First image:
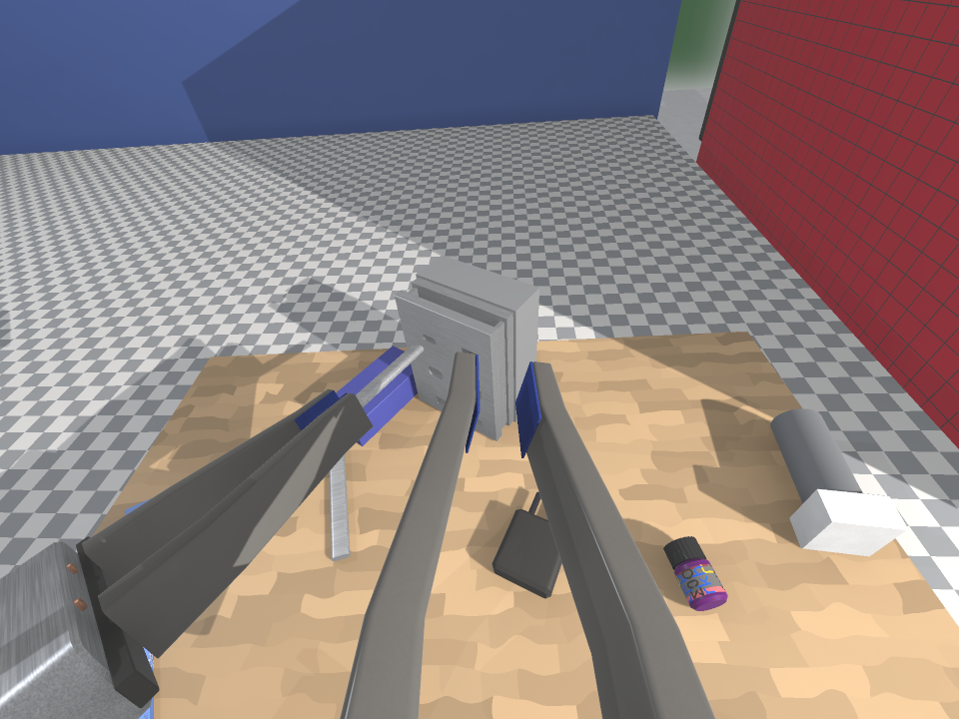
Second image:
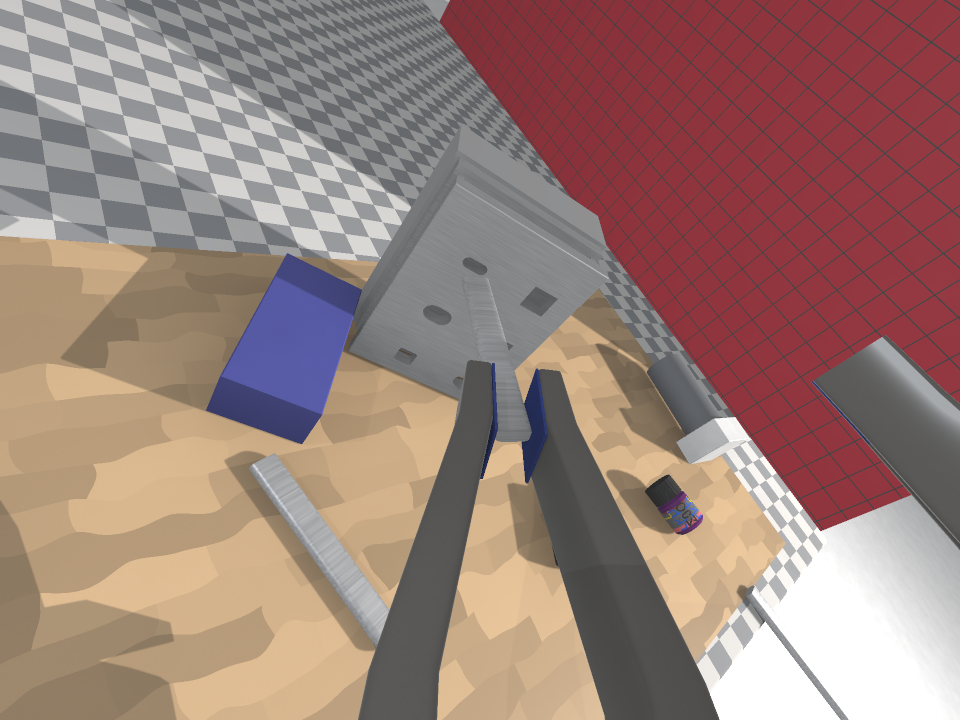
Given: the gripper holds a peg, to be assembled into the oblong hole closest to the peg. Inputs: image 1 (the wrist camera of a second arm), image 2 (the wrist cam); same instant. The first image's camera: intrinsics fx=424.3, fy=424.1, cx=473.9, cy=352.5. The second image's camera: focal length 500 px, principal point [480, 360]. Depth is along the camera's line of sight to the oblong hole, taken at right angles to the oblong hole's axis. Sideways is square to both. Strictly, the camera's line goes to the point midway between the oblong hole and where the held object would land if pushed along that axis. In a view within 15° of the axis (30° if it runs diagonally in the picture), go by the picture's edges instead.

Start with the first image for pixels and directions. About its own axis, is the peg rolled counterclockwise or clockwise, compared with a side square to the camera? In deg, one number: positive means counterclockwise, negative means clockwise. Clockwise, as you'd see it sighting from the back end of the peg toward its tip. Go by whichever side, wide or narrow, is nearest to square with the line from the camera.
-27
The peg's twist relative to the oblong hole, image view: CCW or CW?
CCW
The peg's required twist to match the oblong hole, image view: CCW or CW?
CW
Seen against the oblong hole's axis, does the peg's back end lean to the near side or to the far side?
near side
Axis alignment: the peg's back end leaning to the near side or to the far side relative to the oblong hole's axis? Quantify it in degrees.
near side, 10°
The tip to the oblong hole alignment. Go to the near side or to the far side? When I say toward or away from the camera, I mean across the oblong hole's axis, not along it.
far side
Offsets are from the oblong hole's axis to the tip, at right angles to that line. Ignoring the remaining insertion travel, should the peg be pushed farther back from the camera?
Yes.
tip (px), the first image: [417, 348]
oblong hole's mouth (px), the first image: [429, 339]
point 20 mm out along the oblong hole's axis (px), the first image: [410, 355]
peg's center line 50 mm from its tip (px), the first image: [370, 391]
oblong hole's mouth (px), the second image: [474, 266]
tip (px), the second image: [475, 281]
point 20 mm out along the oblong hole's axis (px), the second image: [473, 293]
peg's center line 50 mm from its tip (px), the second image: [494, 358]
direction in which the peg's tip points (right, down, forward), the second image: [-0.15, -0.67, 0.73]
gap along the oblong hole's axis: 12.8 mm
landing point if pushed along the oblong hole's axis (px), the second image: [476, 264]
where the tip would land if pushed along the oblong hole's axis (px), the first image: [428, 338]
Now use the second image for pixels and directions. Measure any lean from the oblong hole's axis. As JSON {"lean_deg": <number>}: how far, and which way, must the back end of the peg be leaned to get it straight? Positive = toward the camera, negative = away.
{"lean_deg": -3}
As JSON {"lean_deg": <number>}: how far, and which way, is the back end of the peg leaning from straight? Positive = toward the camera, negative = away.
{"lean_deg": 3}
